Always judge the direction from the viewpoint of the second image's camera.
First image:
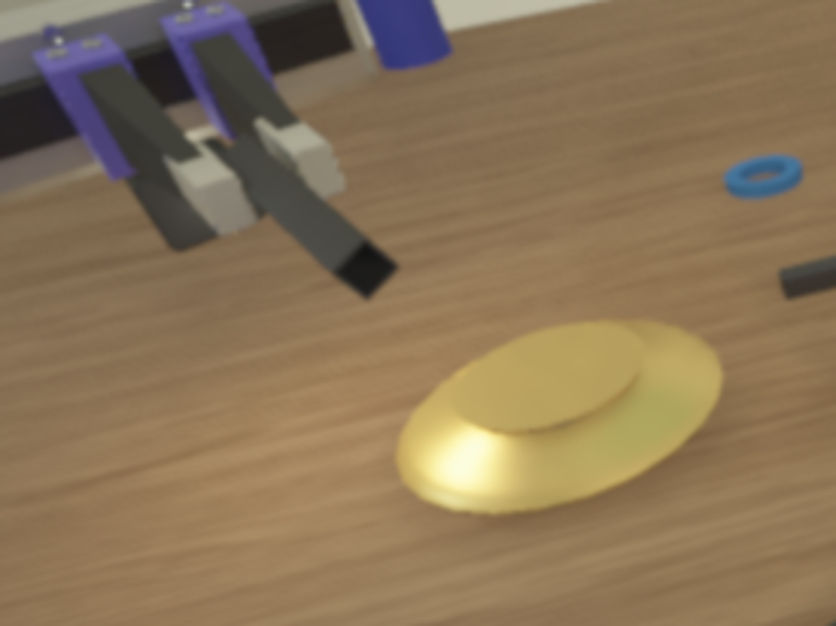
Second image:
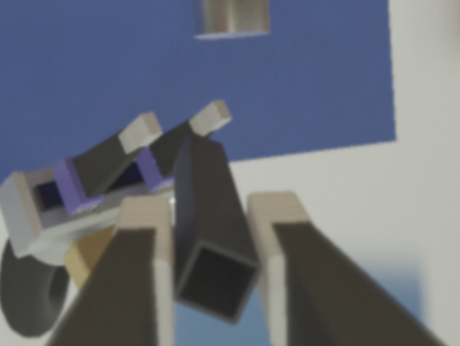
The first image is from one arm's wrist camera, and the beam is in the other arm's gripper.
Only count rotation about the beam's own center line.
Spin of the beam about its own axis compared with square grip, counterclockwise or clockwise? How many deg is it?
clockwise, 26°
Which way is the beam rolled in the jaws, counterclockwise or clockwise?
clockwise
